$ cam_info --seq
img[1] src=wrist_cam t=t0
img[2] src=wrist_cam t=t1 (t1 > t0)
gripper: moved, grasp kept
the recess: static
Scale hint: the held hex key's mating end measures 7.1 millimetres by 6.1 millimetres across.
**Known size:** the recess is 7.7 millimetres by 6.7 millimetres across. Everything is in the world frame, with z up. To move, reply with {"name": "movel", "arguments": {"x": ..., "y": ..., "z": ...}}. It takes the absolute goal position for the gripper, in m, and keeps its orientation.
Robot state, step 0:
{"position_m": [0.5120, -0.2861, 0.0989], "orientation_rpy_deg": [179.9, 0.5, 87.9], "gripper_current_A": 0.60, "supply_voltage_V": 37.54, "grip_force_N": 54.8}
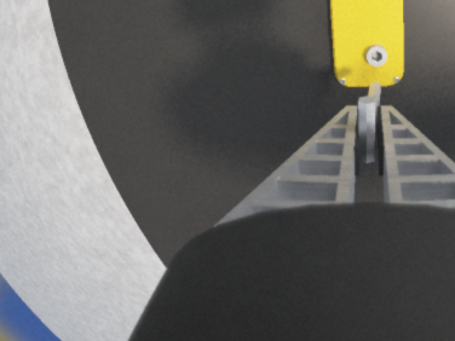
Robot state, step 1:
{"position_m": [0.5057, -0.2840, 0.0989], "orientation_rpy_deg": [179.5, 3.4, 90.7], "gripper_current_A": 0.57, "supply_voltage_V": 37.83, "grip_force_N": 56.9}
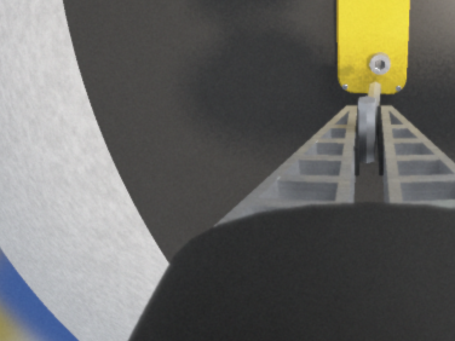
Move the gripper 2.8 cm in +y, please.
{"name": "movel", "arguments": {"x": 0.5057, "y": -0.2560, "z": 0.0989}}

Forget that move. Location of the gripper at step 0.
[0.5120, -0.2861, 0.0989]

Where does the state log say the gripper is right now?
[0.5057, -0.2840, 0.0989]
